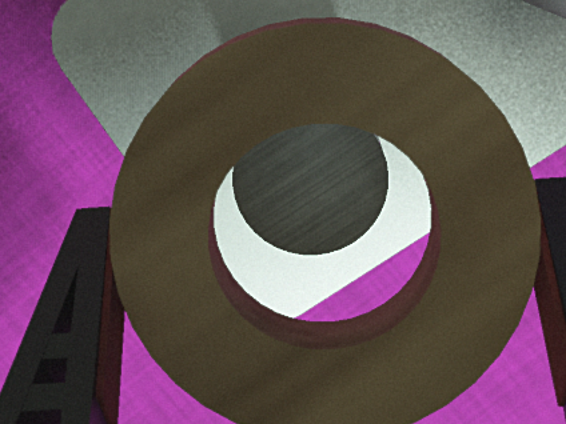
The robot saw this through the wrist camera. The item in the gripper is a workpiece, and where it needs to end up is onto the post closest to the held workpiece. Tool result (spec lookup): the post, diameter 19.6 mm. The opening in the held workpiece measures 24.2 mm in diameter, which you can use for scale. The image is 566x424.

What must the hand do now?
It's lined up and straight, so slide it straight on.
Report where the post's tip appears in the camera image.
(310, 180)
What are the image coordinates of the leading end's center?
(322, 217)
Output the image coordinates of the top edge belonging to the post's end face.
(310, 103)
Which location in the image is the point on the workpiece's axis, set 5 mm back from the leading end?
(323, 228)
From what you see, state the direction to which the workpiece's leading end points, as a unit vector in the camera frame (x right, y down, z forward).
[0.02, -0.15, 0.99]
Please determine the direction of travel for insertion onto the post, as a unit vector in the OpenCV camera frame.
[0.02, -0.18, 0.98]
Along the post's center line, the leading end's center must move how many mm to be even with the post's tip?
Hard to tell when looking along the axis: roughly 7 to 22 mm. A look from the side would settle it.
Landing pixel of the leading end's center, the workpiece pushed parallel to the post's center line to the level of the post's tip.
(319, 184)
